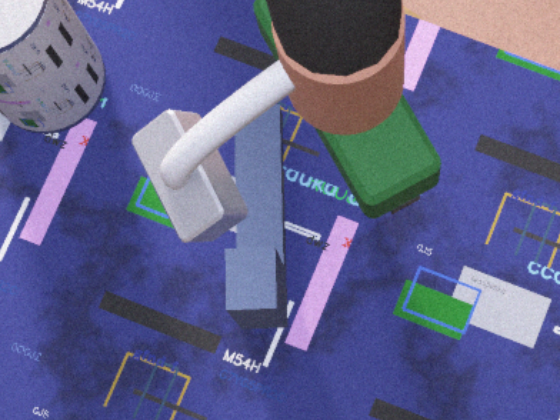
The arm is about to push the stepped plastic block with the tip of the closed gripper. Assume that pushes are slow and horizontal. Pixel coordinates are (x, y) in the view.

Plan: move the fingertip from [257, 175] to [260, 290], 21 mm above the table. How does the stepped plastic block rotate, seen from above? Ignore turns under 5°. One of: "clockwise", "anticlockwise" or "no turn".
no turn

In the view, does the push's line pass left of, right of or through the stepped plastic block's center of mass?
Through it

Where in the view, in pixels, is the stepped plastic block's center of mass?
[258, 243]
